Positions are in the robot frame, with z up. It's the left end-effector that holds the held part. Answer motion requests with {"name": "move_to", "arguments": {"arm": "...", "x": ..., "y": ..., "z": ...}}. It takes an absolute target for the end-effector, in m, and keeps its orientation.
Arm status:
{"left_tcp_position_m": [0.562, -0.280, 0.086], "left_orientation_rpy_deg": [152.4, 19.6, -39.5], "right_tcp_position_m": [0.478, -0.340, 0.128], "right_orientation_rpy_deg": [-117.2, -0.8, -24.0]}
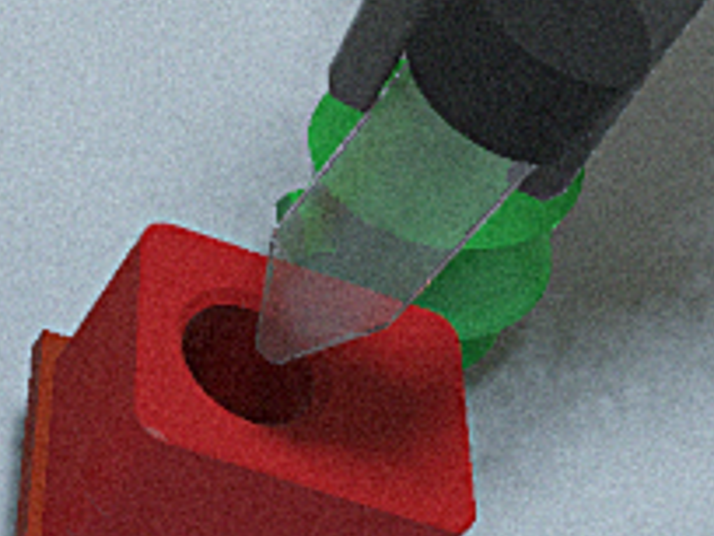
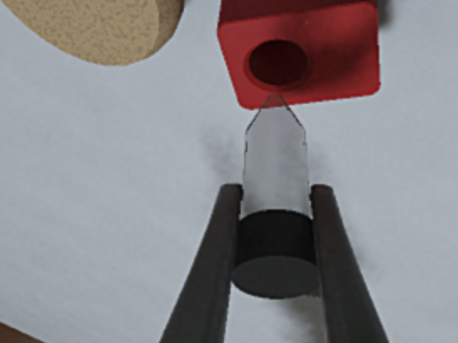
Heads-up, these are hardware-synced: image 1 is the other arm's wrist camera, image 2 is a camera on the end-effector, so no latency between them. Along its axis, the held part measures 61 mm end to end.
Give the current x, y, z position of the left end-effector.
[0.562, -0.280, 0.086]
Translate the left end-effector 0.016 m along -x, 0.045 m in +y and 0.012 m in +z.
{"name": "move_to", "arguments": {"arm": "left", "x": 0.546, "y": -0.235, "z": 0.098}}
